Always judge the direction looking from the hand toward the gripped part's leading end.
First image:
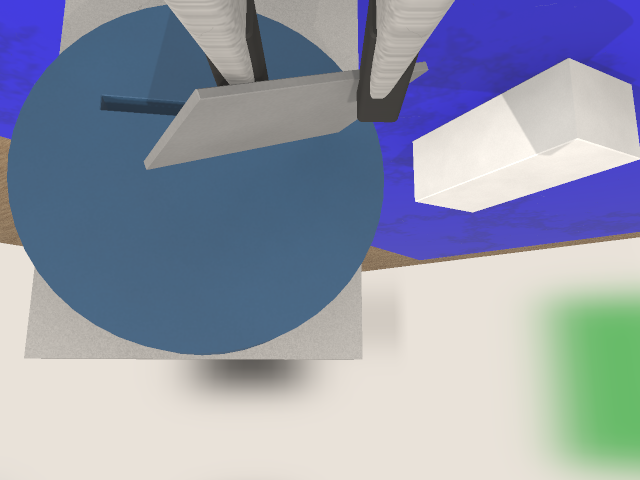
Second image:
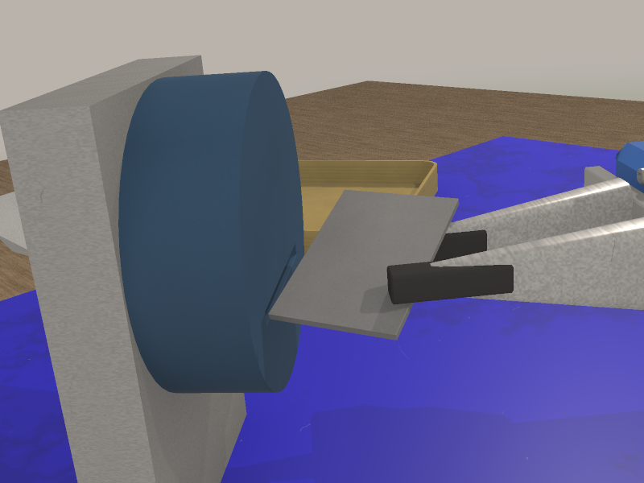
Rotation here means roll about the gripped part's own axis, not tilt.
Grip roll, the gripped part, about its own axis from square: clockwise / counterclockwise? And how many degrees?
counterclockwise, 22°
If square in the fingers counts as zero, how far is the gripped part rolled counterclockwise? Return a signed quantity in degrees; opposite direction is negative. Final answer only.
22
